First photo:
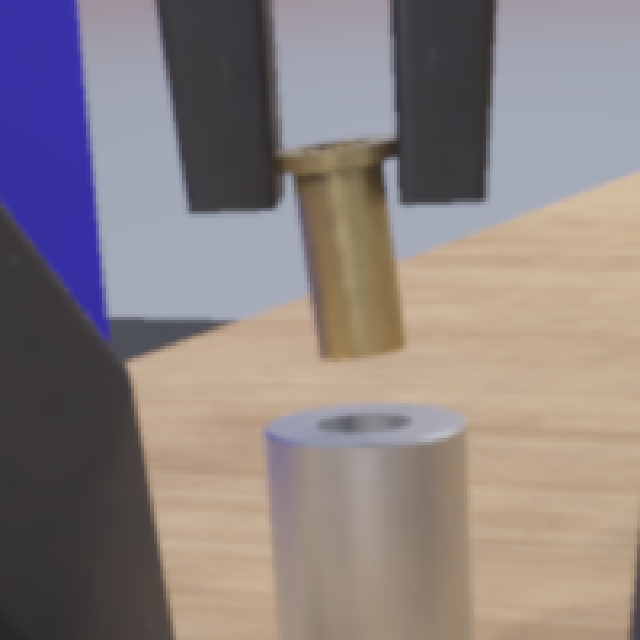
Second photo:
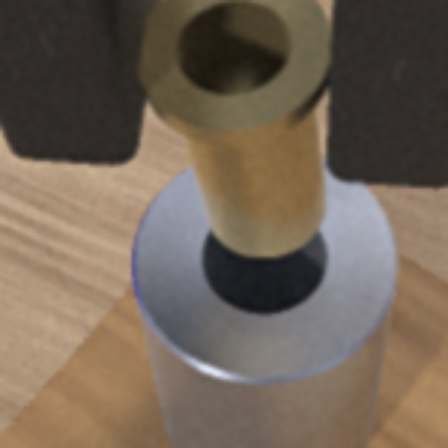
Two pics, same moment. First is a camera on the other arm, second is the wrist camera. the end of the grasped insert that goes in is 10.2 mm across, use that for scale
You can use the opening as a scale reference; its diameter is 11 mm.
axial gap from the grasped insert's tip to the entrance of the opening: 7.9 mm
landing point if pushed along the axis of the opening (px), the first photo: (366, 420)
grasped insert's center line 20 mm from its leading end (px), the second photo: (237, 65)
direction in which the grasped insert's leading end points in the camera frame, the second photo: [0.10, 0.56, 0.82]
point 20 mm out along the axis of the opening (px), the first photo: (356, 242)
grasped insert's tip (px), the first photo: (363, 350)
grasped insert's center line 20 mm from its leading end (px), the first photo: (337, 167)
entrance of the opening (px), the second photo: (264, 257)
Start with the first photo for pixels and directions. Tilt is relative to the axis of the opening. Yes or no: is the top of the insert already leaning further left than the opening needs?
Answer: yes
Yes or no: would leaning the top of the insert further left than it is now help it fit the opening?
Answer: no
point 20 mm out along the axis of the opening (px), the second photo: (261, 138)
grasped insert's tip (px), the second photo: (266, 202)
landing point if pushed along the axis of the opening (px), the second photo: (267, 245)
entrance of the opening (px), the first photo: (365, 422)
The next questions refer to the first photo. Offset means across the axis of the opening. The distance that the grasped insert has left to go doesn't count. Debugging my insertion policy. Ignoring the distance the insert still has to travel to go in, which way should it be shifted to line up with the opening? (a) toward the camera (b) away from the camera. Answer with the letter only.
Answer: a
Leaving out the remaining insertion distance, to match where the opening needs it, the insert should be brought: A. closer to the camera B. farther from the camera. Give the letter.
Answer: A
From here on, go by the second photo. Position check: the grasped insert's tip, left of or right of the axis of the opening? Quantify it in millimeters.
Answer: right, 0.3 mm
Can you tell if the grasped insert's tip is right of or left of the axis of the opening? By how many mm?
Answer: right, 0.3 mm
